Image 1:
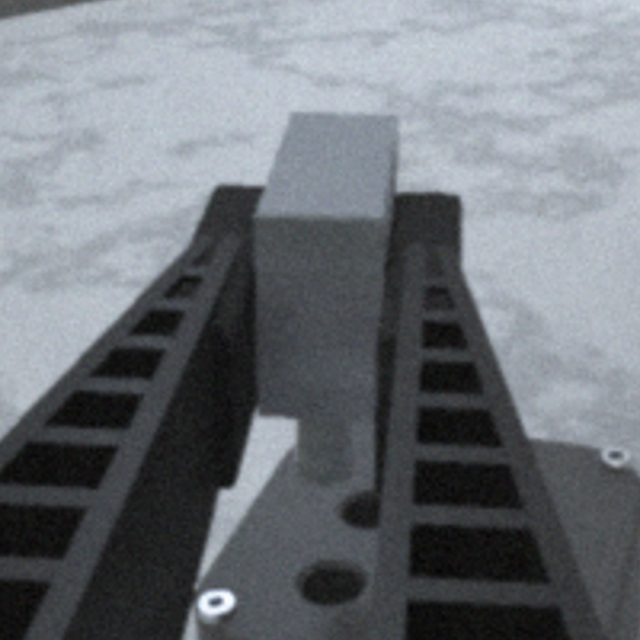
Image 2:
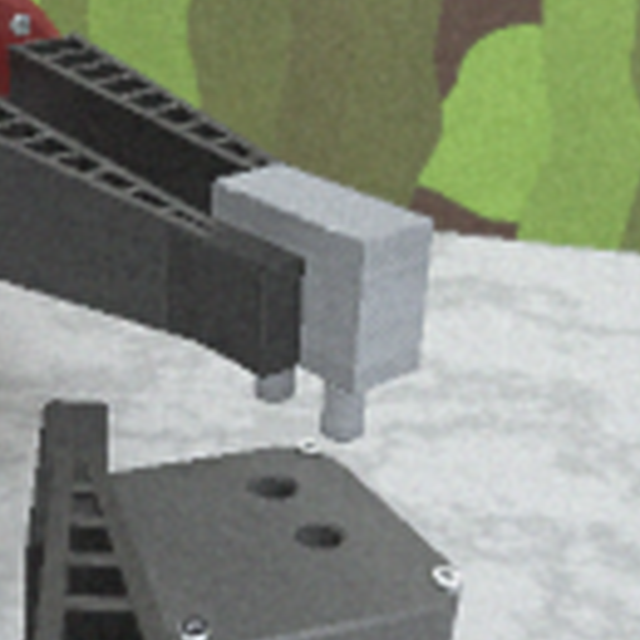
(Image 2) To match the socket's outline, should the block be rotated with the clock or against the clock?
with
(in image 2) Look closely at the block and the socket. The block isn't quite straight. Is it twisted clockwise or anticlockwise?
anticlockwise
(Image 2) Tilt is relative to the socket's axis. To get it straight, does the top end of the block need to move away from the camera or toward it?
Away
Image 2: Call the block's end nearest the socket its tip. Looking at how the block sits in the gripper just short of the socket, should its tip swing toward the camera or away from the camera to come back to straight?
Its tip should swing 2.1° toward the camera.
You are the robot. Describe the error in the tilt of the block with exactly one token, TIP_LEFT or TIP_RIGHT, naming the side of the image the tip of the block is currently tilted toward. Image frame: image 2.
TIP_RIGHT
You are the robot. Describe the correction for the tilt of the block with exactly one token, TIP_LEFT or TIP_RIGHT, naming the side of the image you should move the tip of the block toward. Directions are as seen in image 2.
TIP_LEFT
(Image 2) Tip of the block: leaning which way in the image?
Right
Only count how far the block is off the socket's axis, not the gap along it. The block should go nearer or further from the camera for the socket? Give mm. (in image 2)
Nearer, 2.4 mm.
